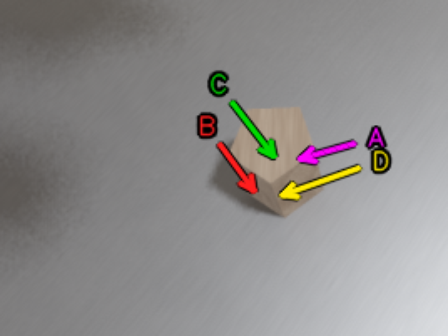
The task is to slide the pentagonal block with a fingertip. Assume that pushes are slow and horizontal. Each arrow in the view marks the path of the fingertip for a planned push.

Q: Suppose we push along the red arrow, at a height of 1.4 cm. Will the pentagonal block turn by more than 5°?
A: Yes.
